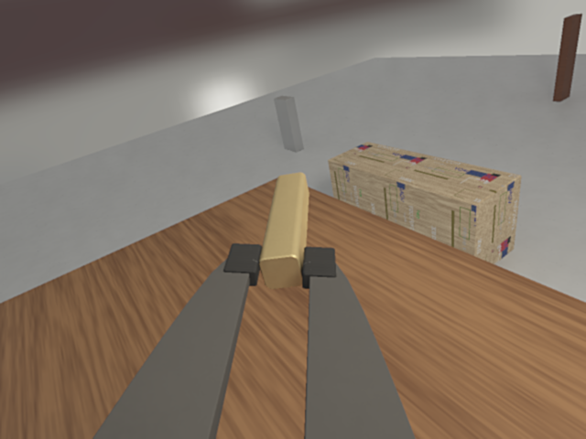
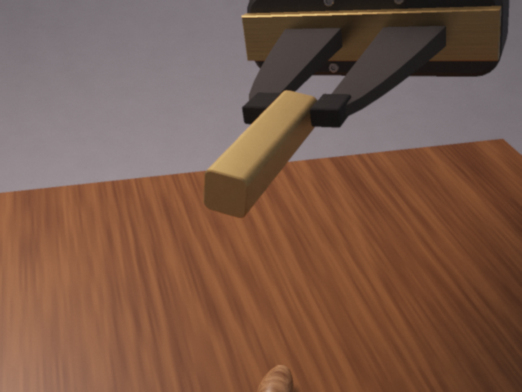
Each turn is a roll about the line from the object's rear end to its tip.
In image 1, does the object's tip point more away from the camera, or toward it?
away
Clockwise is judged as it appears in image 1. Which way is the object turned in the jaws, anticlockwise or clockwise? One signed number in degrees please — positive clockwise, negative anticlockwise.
-12
